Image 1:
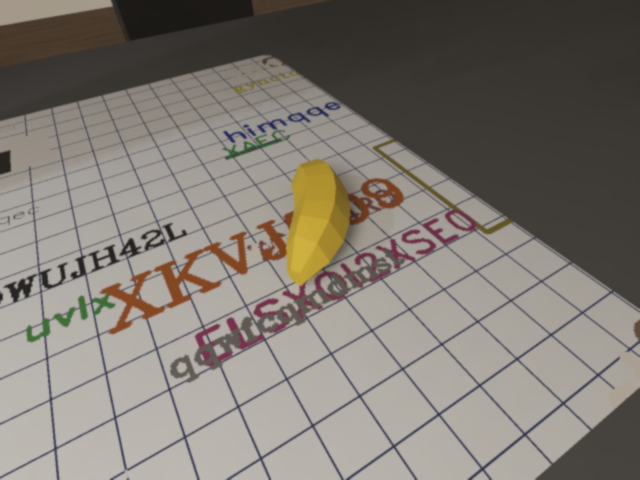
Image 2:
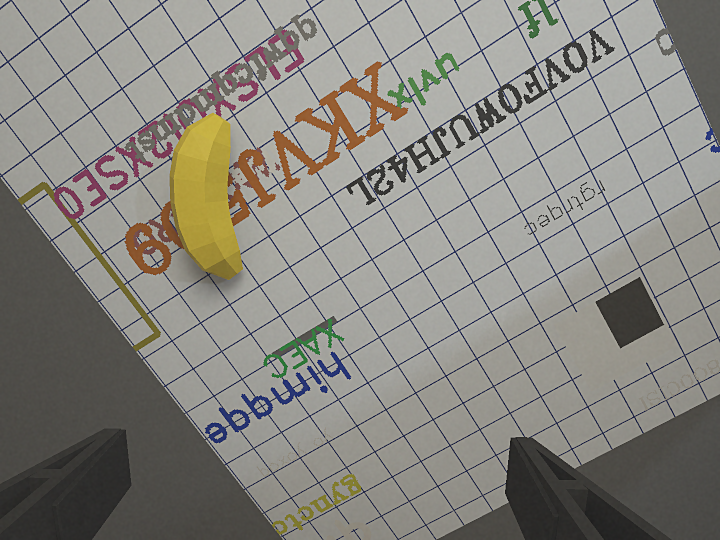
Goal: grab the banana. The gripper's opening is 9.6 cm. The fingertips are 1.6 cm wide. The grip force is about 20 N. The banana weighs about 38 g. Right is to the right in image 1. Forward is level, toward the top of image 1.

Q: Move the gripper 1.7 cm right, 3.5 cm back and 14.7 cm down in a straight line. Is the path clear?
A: No.
